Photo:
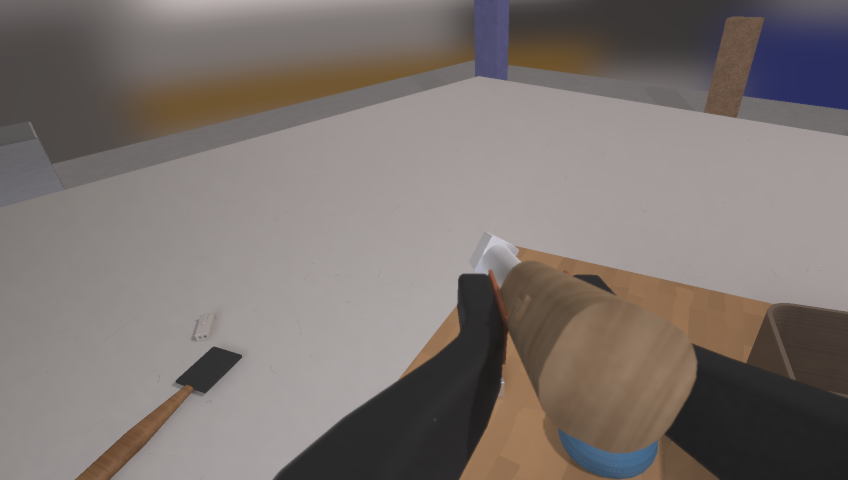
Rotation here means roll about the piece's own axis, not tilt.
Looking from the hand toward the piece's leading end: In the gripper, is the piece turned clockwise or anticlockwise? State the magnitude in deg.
Clockwise, 26.2°
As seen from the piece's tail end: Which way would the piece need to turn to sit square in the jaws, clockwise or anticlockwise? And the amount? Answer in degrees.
Anticlockwise, 26.2°
